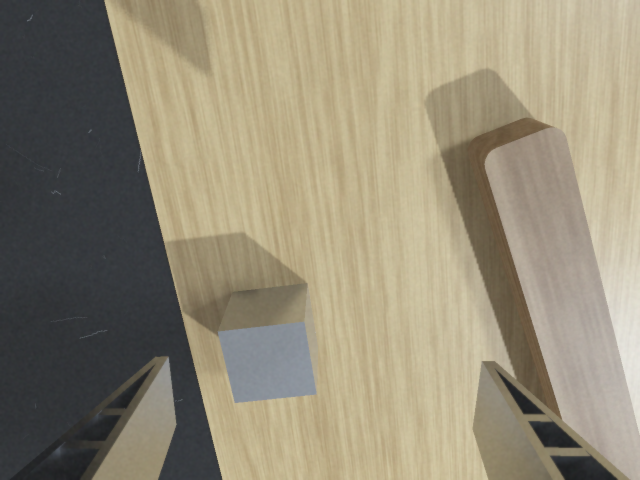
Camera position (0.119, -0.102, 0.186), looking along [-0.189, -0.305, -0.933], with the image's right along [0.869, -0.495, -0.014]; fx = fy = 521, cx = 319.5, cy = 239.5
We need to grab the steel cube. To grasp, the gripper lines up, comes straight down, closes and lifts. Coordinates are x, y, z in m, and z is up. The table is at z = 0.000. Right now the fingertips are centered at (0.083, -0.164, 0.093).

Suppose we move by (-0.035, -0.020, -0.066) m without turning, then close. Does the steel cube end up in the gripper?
Yes

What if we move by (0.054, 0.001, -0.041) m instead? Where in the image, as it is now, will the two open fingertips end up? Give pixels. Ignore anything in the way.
(375, 215) and (620, 217)
